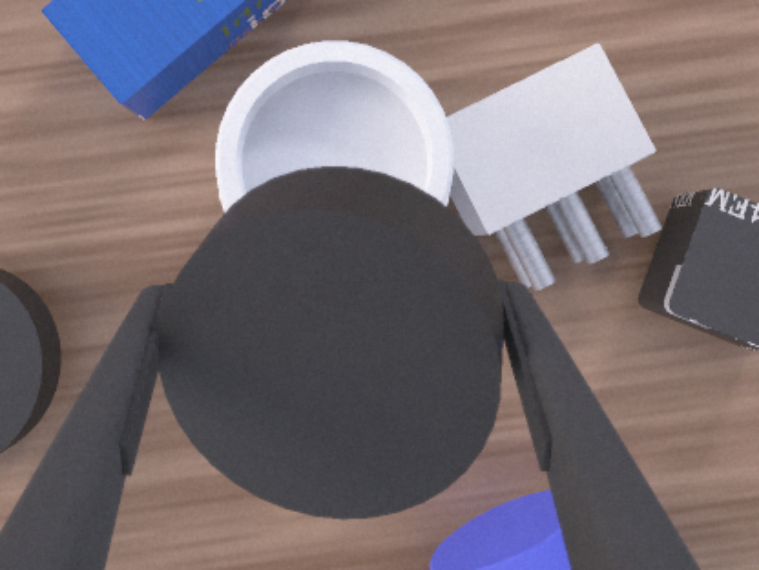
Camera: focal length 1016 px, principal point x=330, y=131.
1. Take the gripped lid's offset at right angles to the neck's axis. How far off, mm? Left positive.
-1.4 mm
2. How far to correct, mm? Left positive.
1.4 mm
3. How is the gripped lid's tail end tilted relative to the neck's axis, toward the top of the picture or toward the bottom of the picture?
down
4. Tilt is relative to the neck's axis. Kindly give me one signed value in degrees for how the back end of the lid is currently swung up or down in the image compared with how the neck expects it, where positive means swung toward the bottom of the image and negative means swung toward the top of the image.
+24°
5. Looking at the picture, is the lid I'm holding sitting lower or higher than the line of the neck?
lower
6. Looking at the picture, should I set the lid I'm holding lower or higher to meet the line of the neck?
higher
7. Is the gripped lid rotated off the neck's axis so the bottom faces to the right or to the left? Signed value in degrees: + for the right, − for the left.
11
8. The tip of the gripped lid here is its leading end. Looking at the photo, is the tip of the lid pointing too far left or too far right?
It's pointing too far right.
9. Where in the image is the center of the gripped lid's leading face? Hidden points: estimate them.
x=345, y=313
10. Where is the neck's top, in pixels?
x=334, y=157
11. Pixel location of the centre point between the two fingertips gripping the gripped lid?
x=334, y=294
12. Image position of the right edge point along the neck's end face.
x=449, y=157
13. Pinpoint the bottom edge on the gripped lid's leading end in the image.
x=357, y=448
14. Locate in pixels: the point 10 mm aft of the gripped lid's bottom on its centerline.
x=331, y=351
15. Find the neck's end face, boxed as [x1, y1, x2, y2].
[220, 45, 448, 273]
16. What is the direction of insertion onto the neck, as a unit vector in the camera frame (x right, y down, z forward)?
[0.00, 0.12, 0.99]
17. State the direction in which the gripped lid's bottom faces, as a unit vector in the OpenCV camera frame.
[0.19, -0.31, 0.93]
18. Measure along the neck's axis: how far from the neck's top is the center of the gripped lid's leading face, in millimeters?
Hard to tell from nearly end-on: about 9 to 26 mm. A look from the side would help.
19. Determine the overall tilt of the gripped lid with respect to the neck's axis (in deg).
27
